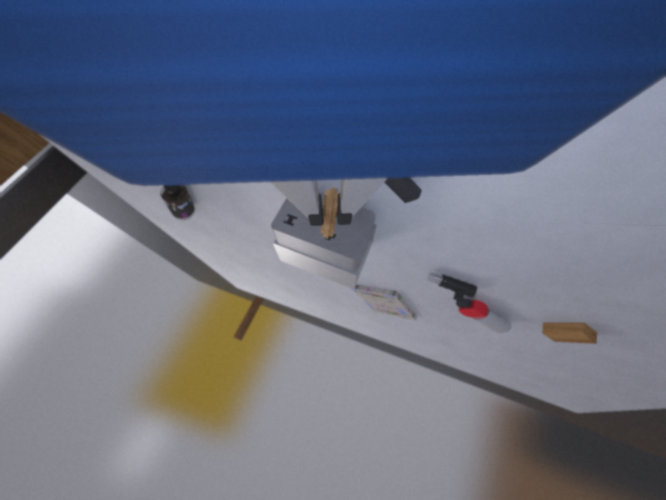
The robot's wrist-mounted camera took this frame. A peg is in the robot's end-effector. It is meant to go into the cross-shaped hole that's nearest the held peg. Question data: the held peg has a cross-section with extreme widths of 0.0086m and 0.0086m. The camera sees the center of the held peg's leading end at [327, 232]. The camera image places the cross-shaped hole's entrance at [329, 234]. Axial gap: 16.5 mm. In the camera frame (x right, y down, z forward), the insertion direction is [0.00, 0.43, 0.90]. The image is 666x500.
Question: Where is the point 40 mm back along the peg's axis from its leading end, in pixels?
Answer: [331, 198]
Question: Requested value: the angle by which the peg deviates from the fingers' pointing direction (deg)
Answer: 16 degrees
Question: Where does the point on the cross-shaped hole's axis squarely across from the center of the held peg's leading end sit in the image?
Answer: [329, 222]
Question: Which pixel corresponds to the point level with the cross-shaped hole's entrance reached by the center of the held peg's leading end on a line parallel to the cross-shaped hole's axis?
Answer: [327, 243]
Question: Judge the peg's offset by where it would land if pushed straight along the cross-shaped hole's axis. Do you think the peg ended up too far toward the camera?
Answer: Yes
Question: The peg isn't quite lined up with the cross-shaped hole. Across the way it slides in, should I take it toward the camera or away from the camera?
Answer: away
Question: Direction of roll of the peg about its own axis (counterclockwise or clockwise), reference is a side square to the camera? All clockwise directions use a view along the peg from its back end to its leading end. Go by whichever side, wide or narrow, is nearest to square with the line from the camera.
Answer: clockwise
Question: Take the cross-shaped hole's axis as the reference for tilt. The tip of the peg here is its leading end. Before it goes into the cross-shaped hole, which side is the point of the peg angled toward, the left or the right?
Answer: It's angled toward the left.
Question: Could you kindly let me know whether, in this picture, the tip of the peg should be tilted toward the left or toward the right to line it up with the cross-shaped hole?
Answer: The tip should be tilted toward the right.
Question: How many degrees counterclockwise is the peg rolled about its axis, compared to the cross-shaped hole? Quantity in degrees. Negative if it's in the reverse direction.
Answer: 5
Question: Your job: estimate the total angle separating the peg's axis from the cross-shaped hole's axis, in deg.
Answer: 5 degrees
